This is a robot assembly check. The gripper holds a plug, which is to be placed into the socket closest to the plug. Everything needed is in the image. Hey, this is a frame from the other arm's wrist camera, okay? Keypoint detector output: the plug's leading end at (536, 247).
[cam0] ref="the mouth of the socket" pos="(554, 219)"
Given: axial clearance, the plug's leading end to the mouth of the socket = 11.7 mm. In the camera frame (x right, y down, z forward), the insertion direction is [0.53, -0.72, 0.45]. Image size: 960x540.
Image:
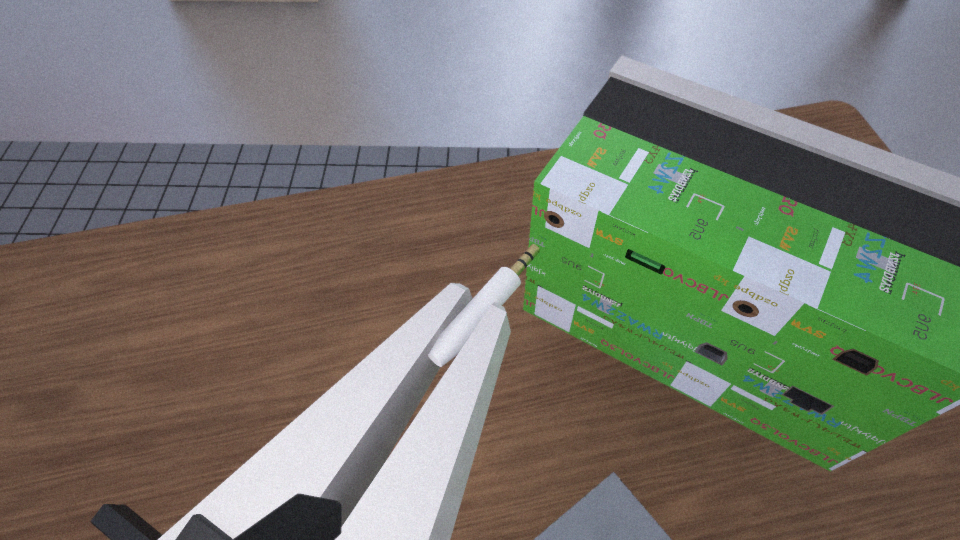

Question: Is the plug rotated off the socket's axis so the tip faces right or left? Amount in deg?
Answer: Right, 6°
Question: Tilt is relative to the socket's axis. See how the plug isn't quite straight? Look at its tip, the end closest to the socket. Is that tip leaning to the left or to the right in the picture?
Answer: Right
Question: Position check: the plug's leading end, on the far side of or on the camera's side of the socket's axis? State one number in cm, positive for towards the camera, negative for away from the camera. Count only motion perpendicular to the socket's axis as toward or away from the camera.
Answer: -0.1
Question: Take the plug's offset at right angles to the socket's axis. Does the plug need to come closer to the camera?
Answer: Yes.
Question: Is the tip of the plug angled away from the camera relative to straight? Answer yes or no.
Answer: no
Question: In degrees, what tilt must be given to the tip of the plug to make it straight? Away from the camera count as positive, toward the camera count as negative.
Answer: +2°
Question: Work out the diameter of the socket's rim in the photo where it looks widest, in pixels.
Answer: 13 px
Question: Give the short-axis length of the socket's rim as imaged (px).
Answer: 7 px
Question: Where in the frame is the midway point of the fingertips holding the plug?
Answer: (484, 303)
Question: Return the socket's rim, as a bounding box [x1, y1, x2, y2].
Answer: [548, 214, 559, 224]
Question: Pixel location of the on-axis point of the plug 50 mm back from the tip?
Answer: (435, 360)
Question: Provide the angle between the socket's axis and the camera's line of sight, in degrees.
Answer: 55°
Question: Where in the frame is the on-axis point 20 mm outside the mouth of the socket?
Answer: (523, 262)
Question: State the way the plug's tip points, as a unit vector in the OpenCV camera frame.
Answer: [0.62, -0.67, 0.41]
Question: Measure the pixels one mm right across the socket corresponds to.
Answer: 3.0
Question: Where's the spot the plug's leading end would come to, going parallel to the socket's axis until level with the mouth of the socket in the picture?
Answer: (553, 222)
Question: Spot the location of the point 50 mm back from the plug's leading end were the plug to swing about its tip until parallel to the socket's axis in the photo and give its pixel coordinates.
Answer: (450, 370)
